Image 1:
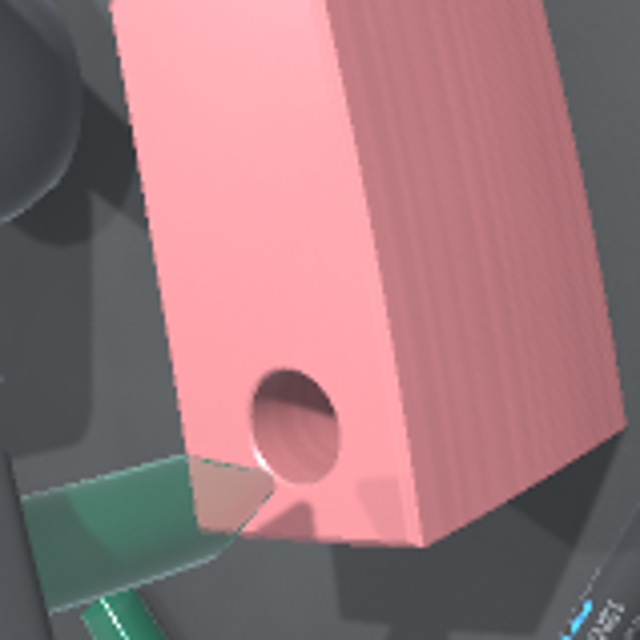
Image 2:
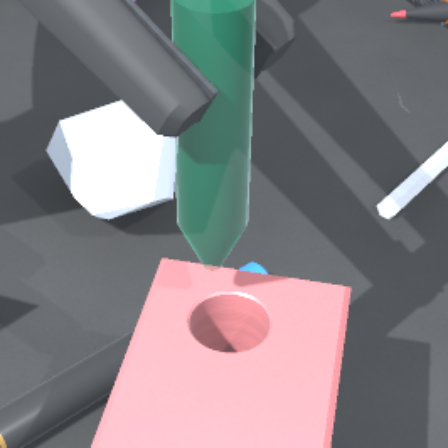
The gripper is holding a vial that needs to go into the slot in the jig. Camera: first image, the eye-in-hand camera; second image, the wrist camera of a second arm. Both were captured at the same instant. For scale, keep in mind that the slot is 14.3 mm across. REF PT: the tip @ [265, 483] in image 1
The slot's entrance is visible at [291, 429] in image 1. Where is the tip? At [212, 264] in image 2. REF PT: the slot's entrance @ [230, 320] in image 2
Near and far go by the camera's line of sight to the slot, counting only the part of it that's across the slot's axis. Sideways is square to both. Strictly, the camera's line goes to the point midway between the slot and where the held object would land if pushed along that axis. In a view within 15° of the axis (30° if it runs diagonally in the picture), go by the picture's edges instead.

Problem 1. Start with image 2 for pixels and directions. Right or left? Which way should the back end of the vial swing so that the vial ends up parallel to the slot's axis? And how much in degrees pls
1° right
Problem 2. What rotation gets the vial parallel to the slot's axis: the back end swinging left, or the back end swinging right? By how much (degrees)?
1° right
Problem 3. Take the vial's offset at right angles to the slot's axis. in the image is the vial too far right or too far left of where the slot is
too far left
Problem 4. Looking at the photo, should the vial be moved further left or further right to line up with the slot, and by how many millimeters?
Further right, 4 mm
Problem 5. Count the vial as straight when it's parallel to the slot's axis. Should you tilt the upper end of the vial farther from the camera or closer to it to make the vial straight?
farther
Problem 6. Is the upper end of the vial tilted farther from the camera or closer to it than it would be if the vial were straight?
closer
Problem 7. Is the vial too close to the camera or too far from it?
Too far
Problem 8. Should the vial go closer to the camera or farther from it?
Closer
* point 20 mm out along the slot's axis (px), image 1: [157, 475]
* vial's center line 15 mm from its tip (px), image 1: [159, 518]
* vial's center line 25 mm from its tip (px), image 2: [213, 150]
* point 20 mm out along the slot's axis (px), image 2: [234, 235]
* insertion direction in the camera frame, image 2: [-0.08, 0.78, 0.62]
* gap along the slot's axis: 9 mm
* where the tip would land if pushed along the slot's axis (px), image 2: [211, 302]
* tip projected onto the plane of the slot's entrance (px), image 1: [323, 460]
